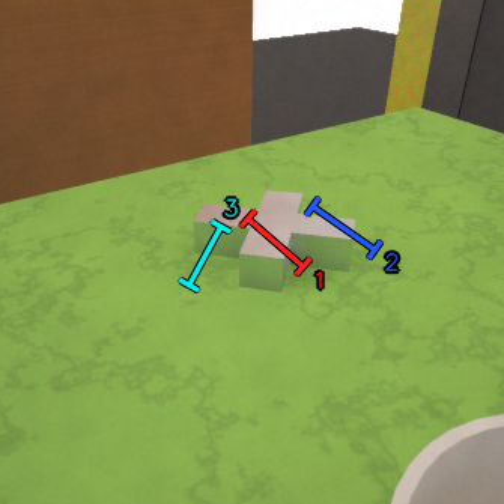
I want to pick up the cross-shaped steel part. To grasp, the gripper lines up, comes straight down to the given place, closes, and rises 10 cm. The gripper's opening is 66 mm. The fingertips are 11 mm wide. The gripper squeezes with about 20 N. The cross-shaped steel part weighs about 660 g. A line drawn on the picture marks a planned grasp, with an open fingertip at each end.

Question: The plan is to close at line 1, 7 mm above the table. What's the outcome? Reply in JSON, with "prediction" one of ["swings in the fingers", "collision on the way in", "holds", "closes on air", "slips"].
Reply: {"prediction": "holds"}
